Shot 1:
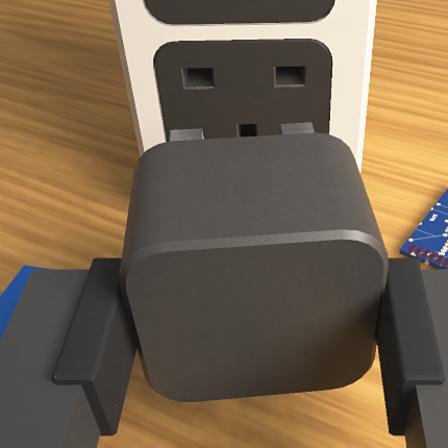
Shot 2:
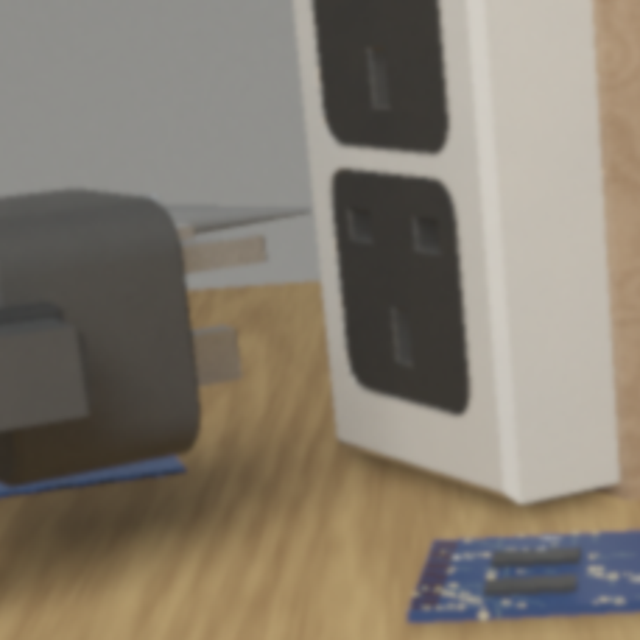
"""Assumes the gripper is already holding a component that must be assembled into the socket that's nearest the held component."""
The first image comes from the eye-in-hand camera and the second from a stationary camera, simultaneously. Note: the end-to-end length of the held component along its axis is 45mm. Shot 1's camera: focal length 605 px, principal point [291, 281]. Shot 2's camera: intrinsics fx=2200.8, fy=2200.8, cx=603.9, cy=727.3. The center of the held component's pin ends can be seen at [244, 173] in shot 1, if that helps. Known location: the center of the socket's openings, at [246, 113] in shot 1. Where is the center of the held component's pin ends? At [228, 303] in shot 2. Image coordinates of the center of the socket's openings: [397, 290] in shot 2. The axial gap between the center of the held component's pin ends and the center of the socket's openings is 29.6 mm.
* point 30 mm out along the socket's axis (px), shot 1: [245, 181]
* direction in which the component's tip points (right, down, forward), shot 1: [-0.11, -0.69, 0.72]
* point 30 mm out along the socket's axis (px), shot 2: [228, 316]
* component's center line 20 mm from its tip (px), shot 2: [110, 322]
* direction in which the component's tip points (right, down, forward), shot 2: [0.79, -0.25, 0.56]
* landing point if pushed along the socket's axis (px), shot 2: [396, 278]
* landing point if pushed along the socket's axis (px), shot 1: [245, 106]
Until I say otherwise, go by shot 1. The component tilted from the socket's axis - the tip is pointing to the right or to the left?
left
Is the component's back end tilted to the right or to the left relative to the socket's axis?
right
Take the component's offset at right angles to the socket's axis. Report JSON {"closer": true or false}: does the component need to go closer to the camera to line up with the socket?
{"closer": false}
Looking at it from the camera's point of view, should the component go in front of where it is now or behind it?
behind
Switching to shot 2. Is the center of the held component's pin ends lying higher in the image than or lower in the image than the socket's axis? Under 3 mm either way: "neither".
neither
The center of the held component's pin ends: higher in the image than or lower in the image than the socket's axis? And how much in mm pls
higher, 1.9 mm
